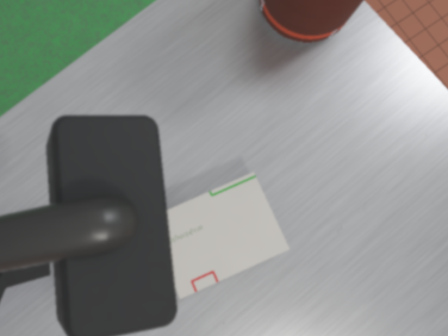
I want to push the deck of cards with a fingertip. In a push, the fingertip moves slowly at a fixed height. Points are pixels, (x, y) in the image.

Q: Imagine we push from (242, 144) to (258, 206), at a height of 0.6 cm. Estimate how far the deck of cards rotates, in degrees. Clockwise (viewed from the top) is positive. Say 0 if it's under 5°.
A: 30
